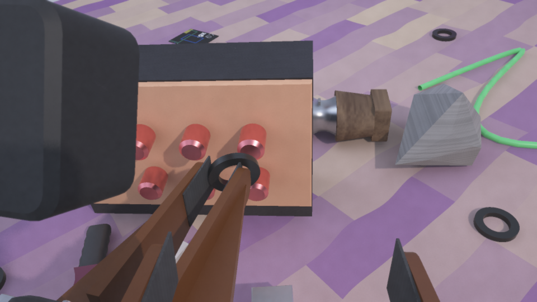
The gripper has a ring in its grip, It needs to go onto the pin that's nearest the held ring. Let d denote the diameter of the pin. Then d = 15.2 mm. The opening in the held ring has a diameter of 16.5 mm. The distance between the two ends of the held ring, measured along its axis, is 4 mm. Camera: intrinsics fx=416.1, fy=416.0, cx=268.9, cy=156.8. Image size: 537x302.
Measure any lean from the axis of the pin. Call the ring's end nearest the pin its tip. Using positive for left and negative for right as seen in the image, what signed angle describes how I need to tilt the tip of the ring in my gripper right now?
-18°

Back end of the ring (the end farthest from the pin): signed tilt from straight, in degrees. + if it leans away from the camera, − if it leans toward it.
4°

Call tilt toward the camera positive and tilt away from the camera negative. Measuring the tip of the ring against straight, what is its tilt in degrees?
+4°
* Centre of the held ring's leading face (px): [233, 170]
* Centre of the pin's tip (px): [250, 152]
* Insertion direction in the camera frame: [0.07, -0.65, 0.75]
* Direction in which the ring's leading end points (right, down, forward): [-0.22, -0.73, 0.65]
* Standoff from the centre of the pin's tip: 14.7 mm
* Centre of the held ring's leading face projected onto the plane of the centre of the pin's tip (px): [237, 151]
